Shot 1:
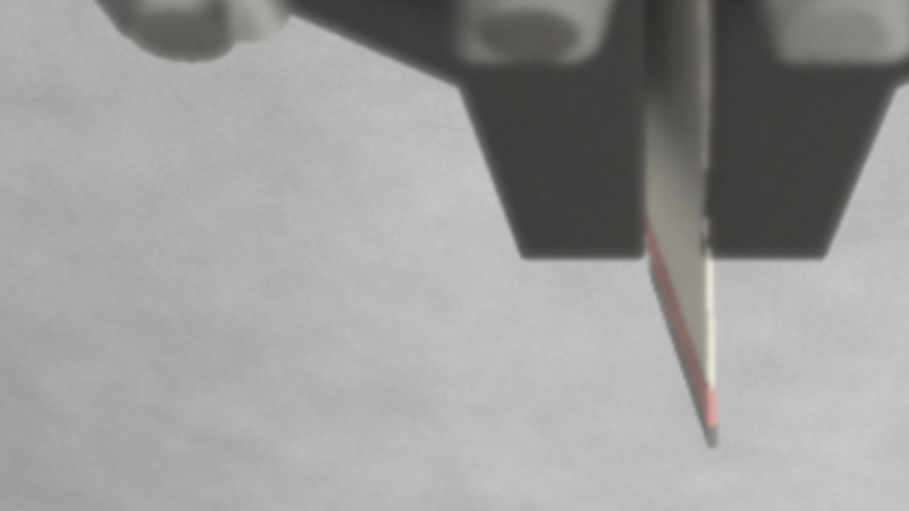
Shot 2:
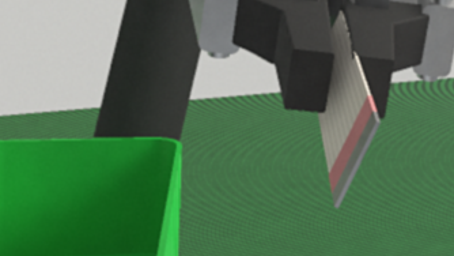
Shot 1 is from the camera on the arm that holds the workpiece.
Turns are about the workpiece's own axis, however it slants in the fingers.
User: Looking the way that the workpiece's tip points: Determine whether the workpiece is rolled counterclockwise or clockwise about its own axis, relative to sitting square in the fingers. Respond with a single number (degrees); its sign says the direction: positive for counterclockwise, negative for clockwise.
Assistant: 17
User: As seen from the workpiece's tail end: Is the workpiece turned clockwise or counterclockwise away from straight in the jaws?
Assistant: counterclockwise
